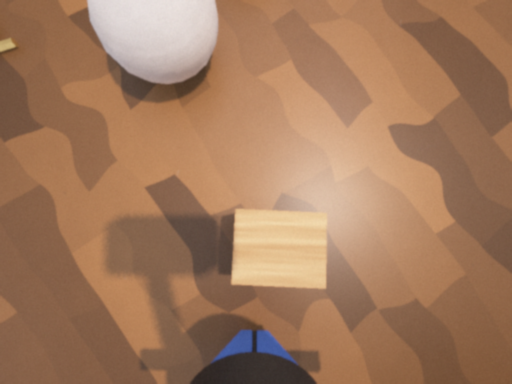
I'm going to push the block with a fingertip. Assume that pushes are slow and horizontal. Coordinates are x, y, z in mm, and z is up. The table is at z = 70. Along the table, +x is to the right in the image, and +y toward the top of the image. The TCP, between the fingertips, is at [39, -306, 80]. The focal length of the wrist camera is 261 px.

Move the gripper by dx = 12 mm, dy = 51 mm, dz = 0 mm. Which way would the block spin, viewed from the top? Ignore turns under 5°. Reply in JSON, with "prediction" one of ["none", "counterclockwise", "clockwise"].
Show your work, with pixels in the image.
The push goes from [254, 338] to [273, 255].
In the image, it goes mostly up.
The center of mass is at [276, 244].
The push's line passes through the center of mass.
Pushing up, through the center of mass, slides it with almost no turn.
Answer: {"prediction": "none"}
